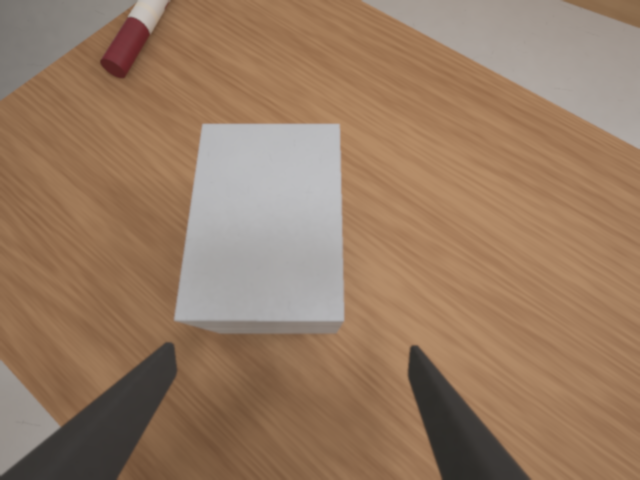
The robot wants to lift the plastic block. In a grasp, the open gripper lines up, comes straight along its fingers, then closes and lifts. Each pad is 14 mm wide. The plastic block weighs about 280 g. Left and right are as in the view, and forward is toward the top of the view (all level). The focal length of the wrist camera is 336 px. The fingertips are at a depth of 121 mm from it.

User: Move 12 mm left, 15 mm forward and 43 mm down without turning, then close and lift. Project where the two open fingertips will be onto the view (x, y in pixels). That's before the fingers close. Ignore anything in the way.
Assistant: [190, 326] and [359, 328]

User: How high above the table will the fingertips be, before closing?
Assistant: 12 mm

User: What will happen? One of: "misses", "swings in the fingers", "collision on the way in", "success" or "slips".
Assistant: success

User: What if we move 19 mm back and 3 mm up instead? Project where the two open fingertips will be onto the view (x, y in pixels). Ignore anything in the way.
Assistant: [164, 417] and [415, 420]

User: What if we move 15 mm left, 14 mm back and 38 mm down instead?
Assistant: [171, 392] and [356, 394]
